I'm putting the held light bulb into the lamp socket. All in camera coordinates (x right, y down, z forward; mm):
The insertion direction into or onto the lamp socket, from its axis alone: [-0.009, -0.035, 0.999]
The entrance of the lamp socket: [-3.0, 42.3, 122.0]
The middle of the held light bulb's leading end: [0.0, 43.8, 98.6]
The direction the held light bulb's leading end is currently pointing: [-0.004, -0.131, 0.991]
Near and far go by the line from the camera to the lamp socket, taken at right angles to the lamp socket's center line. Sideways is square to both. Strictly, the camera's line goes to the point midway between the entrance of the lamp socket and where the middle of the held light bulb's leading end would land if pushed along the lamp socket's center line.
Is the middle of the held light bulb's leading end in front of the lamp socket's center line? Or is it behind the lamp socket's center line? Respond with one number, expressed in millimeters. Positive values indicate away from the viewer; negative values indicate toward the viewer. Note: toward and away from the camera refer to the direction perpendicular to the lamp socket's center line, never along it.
0.6

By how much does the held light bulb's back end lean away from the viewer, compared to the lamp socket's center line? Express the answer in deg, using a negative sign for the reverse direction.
5.5

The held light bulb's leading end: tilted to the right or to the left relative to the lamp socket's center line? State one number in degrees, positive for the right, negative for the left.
0.2

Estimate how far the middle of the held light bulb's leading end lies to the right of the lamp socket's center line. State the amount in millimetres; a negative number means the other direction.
2.8
